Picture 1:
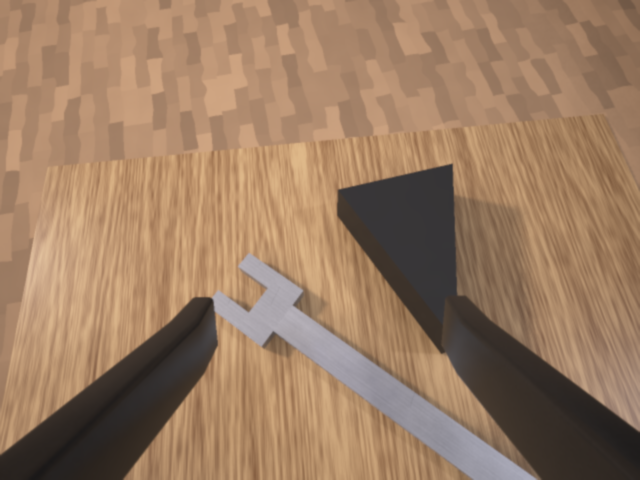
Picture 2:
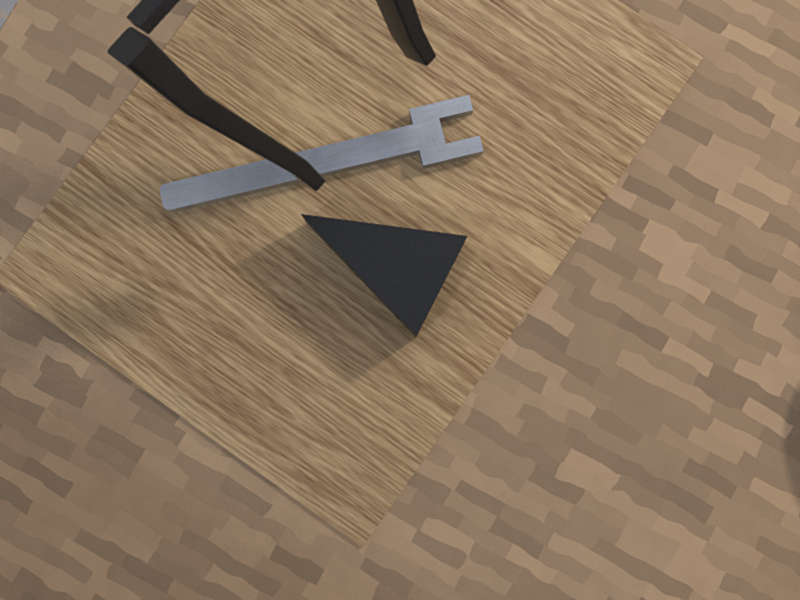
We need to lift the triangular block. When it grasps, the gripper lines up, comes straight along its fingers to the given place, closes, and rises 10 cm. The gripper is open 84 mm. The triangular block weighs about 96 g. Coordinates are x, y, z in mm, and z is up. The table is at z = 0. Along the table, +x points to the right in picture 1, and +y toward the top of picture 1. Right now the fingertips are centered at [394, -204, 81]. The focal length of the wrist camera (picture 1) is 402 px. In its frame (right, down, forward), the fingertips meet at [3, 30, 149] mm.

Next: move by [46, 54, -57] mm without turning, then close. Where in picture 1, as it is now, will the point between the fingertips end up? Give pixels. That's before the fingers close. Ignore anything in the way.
[412, 243]

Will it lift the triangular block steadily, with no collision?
Yes.

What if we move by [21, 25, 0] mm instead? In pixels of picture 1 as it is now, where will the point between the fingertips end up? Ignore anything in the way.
[380, 257]

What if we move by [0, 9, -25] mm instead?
[328, 313]

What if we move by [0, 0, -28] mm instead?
[329, 335]

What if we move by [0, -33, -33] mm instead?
[329, 417]

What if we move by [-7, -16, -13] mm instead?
[310, 369]

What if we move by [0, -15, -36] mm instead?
[329, 371]

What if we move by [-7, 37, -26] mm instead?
[314, 252]

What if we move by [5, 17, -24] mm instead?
[340, 295]
